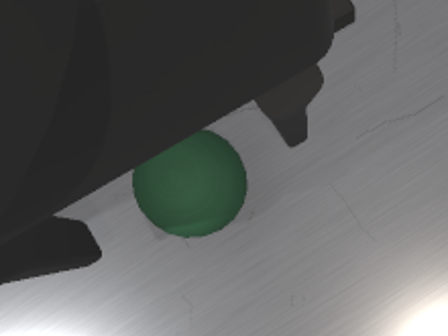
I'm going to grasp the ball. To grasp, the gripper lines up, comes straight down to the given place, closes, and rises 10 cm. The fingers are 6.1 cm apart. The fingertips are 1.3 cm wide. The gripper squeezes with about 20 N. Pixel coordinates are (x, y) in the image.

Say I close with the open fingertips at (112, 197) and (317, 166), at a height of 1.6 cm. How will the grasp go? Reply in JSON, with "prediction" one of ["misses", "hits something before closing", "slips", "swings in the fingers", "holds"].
{"prediction": "holds"}
